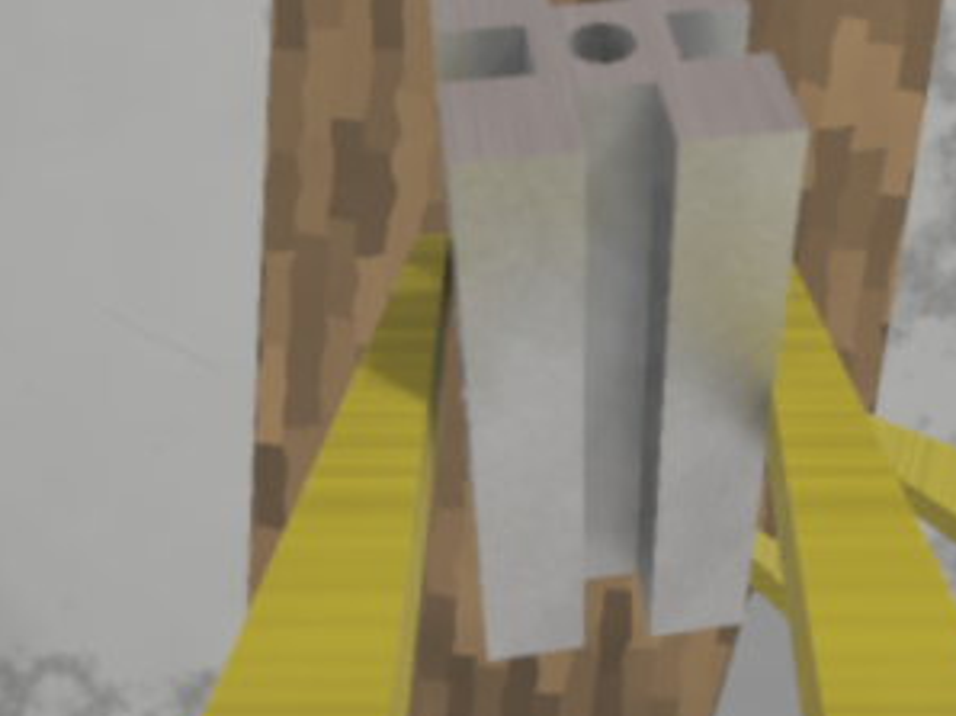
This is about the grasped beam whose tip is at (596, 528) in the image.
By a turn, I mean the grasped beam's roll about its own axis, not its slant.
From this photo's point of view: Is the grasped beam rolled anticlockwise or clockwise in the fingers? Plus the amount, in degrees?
anticlockwise, 9°
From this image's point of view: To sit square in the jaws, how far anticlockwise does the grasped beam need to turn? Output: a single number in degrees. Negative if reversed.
-9
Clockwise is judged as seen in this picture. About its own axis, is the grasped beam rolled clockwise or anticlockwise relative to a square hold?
anticlockwise
